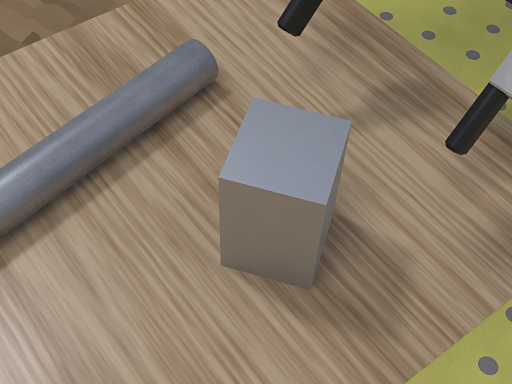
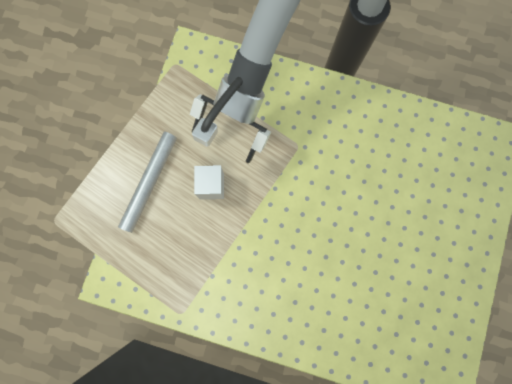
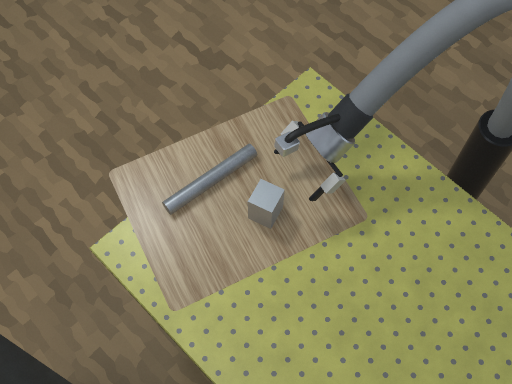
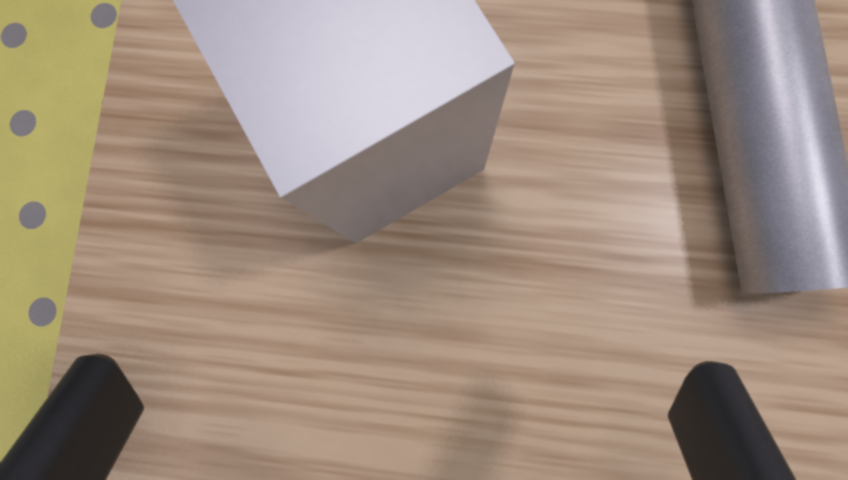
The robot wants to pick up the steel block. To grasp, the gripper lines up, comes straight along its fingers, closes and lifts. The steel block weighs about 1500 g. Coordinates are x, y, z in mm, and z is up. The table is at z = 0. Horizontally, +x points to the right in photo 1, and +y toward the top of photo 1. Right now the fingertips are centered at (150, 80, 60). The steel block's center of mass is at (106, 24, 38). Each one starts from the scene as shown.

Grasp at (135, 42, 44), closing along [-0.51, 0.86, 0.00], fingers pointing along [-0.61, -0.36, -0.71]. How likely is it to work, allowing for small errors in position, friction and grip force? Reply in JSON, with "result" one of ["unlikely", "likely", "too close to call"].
{"result": "unlikely"}

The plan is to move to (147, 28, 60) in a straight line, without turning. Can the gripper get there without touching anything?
Yes

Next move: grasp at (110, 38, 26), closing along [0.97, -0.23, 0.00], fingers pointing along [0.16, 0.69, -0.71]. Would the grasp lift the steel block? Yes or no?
Yes

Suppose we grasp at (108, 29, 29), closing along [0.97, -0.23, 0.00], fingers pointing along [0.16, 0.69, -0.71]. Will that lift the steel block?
Yes.

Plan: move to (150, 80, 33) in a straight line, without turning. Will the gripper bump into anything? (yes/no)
no

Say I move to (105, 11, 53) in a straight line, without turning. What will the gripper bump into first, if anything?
Nothing
